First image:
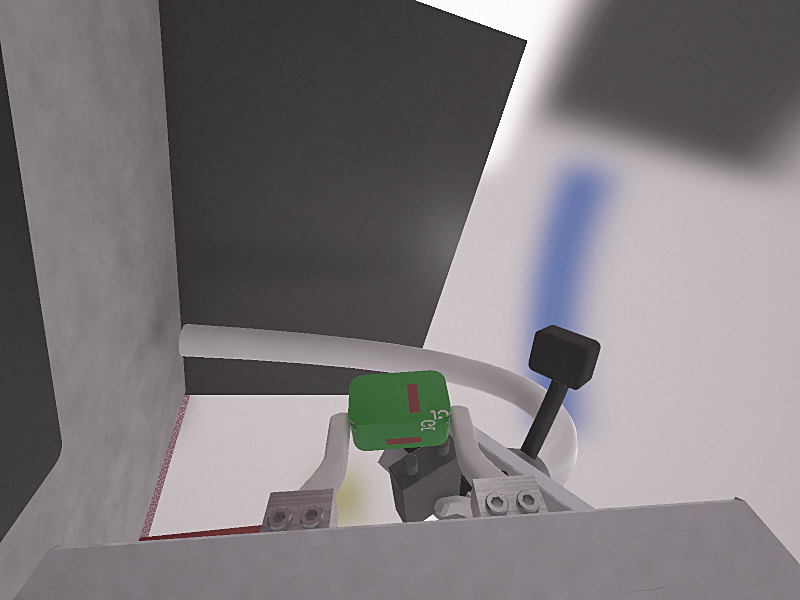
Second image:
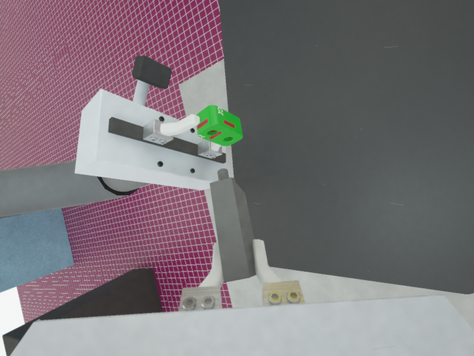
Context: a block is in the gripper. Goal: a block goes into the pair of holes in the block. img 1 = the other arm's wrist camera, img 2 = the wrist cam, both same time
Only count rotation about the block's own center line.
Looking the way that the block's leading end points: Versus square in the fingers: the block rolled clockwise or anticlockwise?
anticlockwise

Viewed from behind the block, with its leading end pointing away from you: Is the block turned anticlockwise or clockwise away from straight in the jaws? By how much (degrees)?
14° anticlockwise

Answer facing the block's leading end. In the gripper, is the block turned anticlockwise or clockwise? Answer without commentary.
clockwise

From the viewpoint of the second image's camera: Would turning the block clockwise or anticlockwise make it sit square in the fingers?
clockwise

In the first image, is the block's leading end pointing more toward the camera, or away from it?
toward
